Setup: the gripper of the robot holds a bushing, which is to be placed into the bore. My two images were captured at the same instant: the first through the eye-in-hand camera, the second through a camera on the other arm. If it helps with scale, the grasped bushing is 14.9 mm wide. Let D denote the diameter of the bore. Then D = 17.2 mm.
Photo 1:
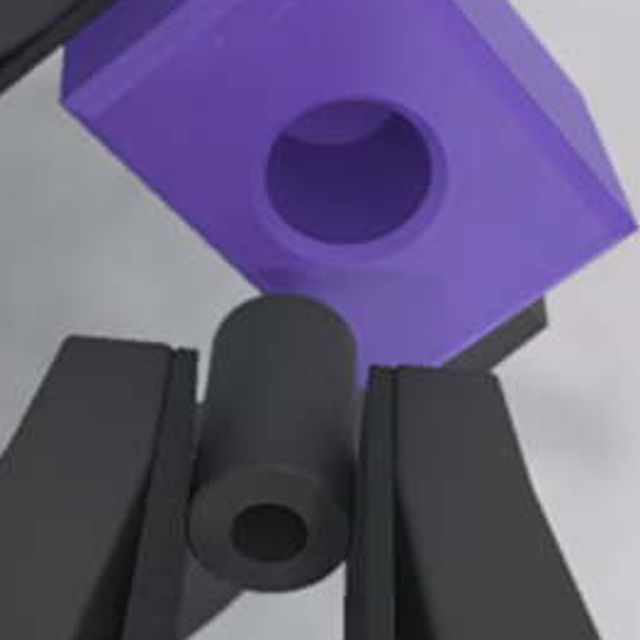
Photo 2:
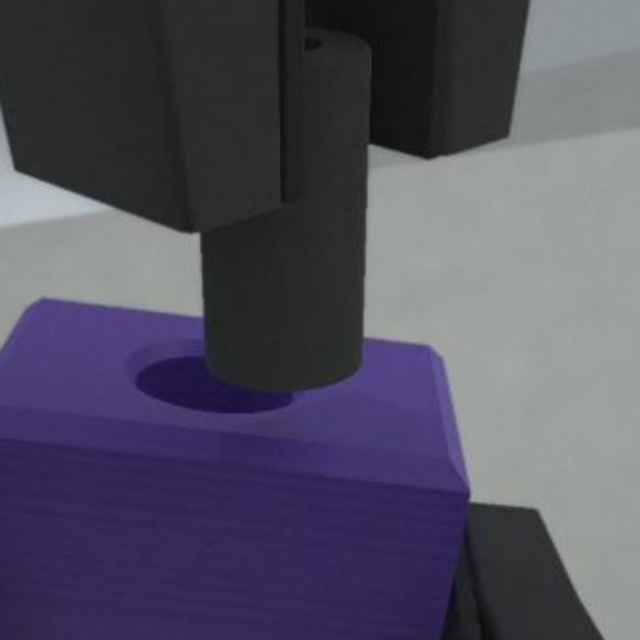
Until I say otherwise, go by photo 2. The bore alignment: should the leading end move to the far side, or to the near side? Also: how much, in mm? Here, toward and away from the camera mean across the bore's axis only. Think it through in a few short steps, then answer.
Photo 2: leading end at (283, 357), bore at (216, 374)
Photo 1: leading end at (284, 355), bore at (350, 182)
Let g be the gap along the axis, d the offset away from photo 2's camera, and s the offset to the right in photo 2
s ≈ 6.6 mm
In photo 2 it looks 2.3 mm out along the axis: 0.92 g + 0.38 d - 0.01 s = 2.3
In photo 1 it looks -9.9 mm across the axis (right is positive): 0.87 d + 0.5 s = -9.9
Solving: g = 8.8 mm, d = -15.2 mm
=> Far side, 15.2 mm
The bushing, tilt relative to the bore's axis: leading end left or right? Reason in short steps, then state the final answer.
Leading end at (283, 357)
10 mm back along its center line: (283, 255)
If it were straight, that would be at (296, 254)
The difference has a component of 13.2 px left
At about 11.04 px/mm, that's 13.2 / 11.04 = 1.2 mm
Its tail end leans asin(1.2 / 10) = 7° that way, so its leading end points right
=> Right
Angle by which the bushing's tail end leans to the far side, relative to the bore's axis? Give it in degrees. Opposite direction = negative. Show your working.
If it were straight, the bushing would be seen about 68° from end-on
It's seen about 66° from end-on
Its tail end leans 68 - 66 = 2° to the near side, so its leading end points to the far side
=> -2
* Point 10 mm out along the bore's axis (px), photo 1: (360, 236)
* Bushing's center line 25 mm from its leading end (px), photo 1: (271, 510)
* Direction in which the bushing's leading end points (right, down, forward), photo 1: [-0.03, -0.57, 0.82]
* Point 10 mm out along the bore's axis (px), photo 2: (224, 285)
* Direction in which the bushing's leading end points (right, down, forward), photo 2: [0.00, 0.85, 0.53]
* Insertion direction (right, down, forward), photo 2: [-0.12, 0.87, 0.49]
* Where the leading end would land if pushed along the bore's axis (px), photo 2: (273, 441)
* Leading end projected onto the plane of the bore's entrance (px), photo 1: (279, 305)
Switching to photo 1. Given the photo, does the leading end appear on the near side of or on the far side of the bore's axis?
Far side
